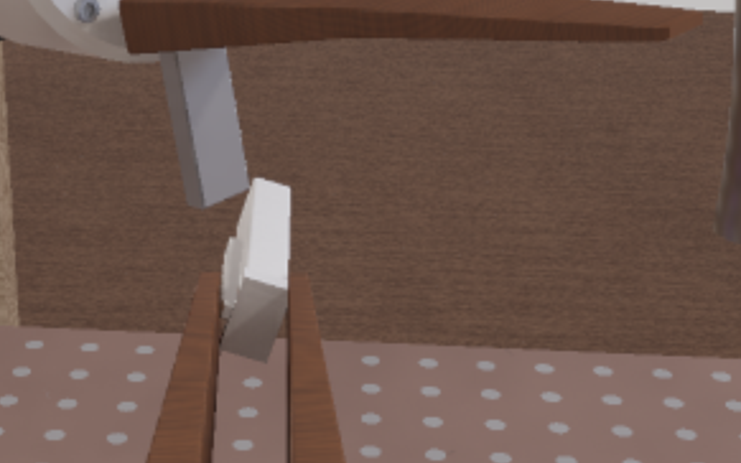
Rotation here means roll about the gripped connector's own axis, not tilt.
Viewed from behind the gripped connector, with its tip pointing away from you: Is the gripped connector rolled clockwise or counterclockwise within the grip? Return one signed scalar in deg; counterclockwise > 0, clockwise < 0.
-17
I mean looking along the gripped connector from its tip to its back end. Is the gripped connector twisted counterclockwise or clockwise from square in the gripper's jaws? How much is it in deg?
Counterclockwise, 17 degrees
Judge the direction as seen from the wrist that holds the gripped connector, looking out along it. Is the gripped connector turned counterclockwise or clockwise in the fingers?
Clockwise
